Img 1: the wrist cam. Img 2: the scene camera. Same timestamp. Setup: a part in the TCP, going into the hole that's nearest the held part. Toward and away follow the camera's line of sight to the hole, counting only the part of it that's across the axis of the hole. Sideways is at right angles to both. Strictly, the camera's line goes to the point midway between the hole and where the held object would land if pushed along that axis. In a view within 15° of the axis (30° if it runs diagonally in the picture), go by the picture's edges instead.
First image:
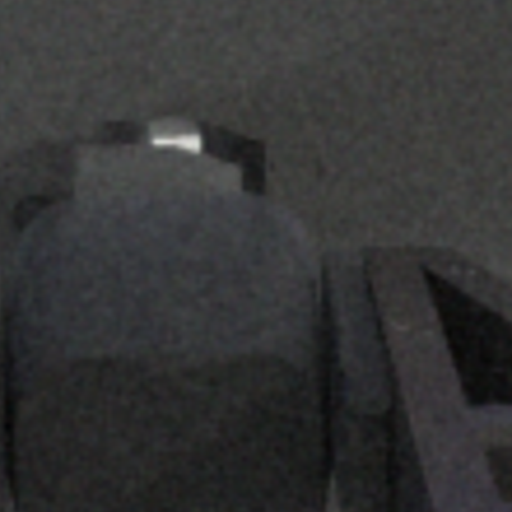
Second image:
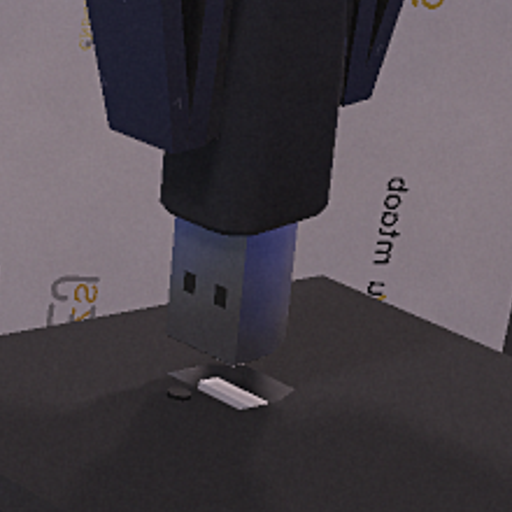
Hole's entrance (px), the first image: (180, 209)
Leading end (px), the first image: (161, 227)
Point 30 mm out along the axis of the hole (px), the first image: (270, 421)
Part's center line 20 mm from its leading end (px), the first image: (166, 368)
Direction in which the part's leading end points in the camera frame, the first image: [-0.02, -0.29, 0.96]
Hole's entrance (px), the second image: (236, 383)
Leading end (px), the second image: (230, 341)
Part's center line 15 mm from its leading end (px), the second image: (246, 173)
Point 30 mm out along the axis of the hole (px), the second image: (296, 37)
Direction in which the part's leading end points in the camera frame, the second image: [-0.01, 0.89, 0.45]
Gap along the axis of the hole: 3.9 mm
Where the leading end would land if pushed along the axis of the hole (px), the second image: (222, 384)
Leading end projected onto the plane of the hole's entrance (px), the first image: (152, 204)

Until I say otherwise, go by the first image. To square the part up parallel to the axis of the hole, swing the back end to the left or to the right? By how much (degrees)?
5° right

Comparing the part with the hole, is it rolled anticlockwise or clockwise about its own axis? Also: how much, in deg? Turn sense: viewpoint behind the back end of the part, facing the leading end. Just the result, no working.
1° anticlockwise

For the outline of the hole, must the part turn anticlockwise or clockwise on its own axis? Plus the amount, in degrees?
1° clockwise

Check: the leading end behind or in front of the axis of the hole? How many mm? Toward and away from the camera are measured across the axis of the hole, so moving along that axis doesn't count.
0.7 mm in front

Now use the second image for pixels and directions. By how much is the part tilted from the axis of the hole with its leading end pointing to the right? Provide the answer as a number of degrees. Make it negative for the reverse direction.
4

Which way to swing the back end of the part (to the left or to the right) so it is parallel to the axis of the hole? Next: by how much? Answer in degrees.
4° right
